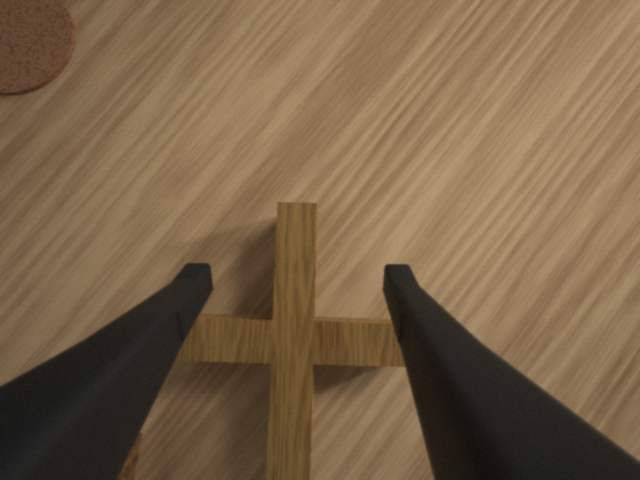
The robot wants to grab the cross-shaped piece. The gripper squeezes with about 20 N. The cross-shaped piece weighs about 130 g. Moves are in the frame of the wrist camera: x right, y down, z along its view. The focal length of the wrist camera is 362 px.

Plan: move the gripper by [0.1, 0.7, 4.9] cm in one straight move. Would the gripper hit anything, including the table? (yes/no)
no

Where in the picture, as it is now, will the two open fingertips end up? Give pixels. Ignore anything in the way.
[241, 280] and [367, 281]
